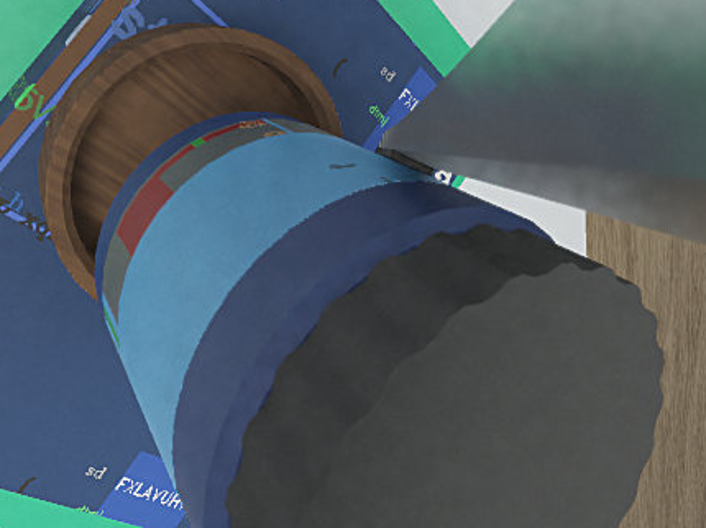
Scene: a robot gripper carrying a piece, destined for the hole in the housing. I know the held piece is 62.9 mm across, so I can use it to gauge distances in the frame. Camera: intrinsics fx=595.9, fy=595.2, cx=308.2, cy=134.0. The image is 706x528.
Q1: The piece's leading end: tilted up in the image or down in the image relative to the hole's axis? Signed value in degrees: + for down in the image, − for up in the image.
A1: 0

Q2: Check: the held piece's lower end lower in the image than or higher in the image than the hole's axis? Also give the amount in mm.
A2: Lower, 7.9 mm

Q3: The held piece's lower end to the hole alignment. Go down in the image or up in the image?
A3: Up

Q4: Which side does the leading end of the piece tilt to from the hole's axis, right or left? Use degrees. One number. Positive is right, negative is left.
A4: -1
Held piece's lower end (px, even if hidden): (238, 246)
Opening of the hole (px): (214, 184)
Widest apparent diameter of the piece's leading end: 268 px
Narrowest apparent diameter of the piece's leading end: 221 px
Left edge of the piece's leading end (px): (103, 278)
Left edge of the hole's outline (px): (72, 208)
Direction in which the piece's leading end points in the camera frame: [-0.49, -0.22, 0.84]
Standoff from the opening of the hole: 20.9 mm
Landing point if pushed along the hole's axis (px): (207, 214)
